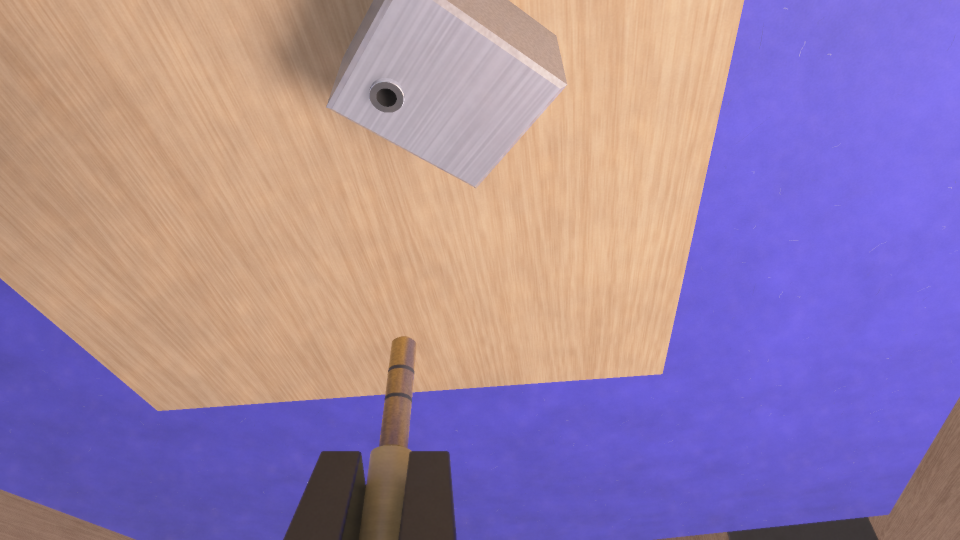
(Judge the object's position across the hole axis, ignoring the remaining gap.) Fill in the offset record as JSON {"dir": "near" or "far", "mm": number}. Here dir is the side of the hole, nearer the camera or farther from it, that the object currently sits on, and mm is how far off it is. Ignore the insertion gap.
{"dir": "far", "mm": 19.1}
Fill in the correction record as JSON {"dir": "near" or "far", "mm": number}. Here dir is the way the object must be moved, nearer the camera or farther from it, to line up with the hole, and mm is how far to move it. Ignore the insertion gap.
{"dir": "near", "mm": 19.1}
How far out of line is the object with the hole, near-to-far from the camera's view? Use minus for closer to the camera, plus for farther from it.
+19.1 mm
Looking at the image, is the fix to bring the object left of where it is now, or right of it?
The fix is to bring it left.
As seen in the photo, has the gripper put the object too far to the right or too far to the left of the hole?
It has put it too far to the right.
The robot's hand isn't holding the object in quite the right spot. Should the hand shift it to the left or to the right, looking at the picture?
It should shift it to the left.
